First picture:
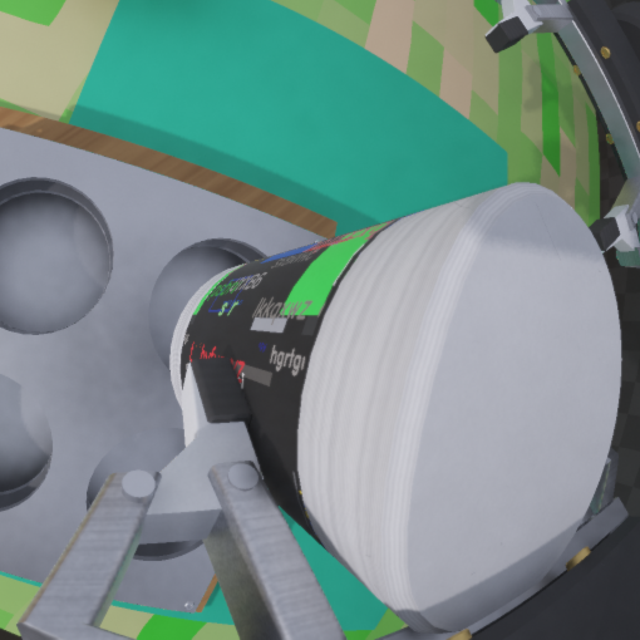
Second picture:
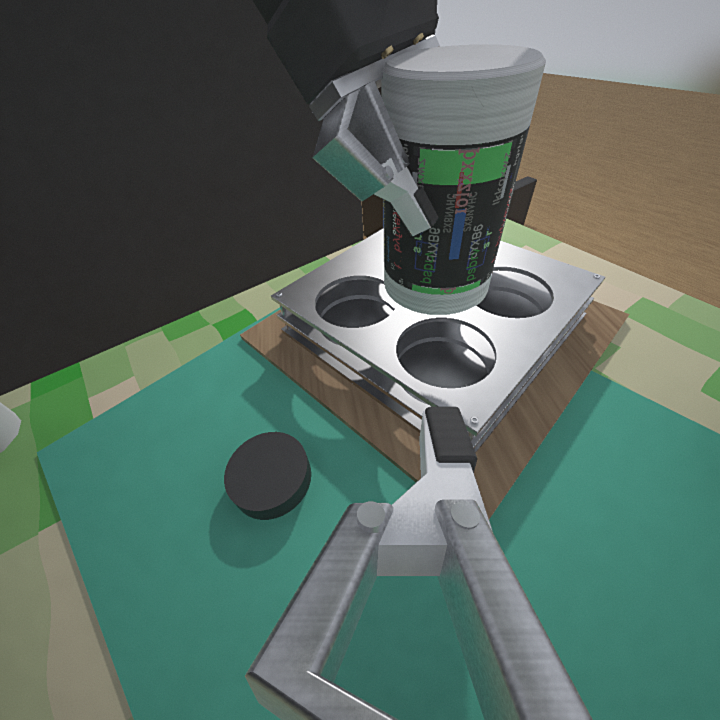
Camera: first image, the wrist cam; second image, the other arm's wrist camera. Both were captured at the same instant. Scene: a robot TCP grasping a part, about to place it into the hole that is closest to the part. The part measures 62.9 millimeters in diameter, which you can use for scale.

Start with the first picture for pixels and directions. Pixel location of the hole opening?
(224, 315)

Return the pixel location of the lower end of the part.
(258, 357)

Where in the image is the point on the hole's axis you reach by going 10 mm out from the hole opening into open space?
(232, 315)

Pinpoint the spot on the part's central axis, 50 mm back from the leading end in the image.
(340, 376)

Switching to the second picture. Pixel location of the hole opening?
(445, 349)

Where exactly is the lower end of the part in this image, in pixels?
(434, 284)

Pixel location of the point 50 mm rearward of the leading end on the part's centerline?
(444, 204)

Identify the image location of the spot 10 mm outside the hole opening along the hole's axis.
(446, 339)

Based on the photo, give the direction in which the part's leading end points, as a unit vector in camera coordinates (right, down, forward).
[0.06, 0.67, 0.74]

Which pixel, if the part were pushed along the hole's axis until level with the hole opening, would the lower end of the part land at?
(428, 339)

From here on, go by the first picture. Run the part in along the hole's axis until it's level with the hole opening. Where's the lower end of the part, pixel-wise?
(214, 346)

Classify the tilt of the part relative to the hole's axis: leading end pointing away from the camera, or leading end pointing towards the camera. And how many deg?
0°

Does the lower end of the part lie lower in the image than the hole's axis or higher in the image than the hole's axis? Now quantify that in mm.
lower, 14.2 mm

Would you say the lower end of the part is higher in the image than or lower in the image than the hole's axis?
lower

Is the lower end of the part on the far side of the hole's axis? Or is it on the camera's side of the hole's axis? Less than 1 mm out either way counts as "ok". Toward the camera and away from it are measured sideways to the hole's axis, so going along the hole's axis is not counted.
camera's side

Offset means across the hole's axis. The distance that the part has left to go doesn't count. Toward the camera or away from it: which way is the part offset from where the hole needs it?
Toward
